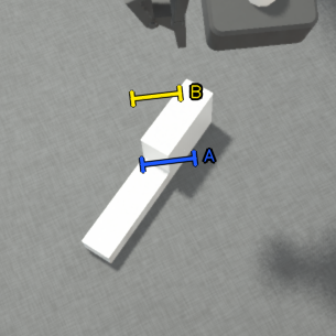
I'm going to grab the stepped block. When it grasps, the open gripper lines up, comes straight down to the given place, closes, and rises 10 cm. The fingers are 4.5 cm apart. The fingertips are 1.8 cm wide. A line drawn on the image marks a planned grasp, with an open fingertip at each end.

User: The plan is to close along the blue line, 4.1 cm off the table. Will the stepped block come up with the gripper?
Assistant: No.
